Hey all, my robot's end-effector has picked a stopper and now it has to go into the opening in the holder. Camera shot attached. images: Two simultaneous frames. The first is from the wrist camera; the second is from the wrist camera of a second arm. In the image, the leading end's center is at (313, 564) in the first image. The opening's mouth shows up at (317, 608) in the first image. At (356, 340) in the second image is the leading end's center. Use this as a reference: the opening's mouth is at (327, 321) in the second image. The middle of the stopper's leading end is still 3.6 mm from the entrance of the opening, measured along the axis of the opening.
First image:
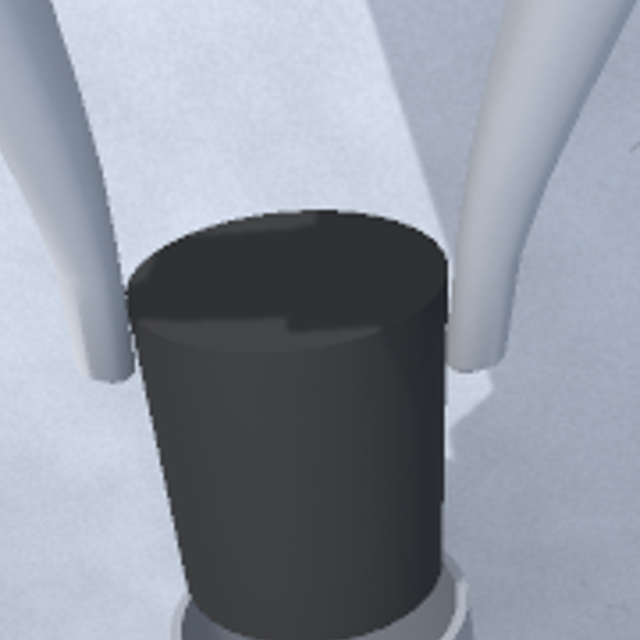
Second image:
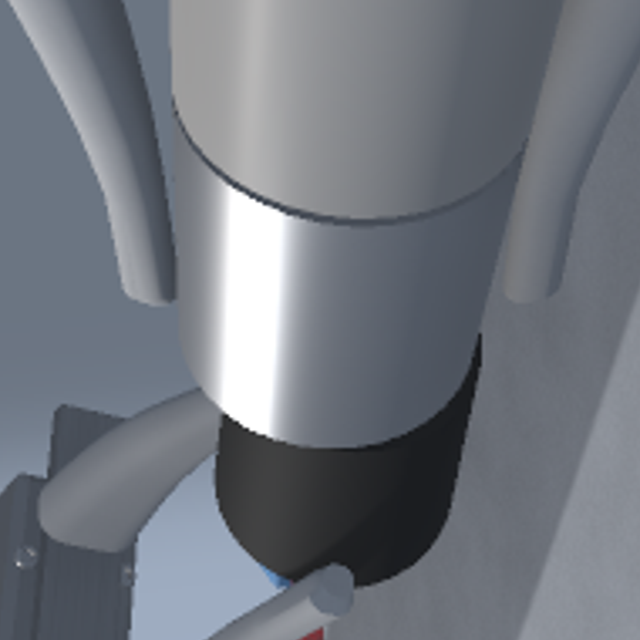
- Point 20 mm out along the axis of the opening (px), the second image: (316, 413)
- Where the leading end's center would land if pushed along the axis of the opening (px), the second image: (359, 322)
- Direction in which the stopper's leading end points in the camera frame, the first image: [0.10, 0.82, 0.56]
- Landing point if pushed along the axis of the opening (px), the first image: (318, 588)
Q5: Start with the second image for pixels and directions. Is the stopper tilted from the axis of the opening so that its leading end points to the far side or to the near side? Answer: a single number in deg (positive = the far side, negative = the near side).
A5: -4.1
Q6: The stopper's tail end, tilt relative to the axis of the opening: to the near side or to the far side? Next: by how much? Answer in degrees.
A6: 4.1 degrees to the far side
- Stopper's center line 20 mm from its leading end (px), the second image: (343, 419)
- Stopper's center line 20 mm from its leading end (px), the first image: (299, 419)
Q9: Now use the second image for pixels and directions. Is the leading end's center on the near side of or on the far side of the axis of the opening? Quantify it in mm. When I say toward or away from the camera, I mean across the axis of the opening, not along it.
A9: 0 mm
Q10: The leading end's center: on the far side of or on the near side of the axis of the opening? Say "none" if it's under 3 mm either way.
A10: none
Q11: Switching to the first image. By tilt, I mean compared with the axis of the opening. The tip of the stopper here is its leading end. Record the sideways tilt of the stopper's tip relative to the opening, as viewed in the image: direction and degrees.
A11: Left, 4.1°
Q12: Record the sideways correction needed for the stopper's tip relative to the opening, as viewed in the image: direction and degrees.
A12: Right, 4.1°
